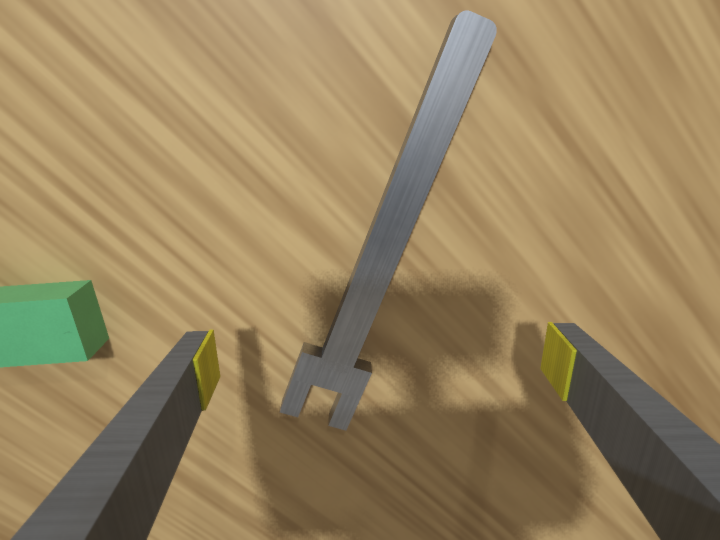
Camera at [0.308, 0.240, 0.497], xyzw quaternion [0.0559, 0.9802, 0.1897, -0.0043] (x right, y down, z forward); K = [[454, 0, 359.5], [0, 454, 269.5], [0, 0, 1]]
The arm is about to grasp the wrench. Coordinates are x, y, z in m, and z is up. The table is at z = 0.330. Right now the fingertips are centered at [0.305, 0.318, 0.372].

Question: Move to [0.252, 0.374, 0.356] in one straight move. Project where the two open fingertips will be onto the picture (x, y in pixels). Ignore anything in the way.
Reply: [394, 437] and [655, 429]

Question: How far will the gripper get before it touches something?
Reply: All the way
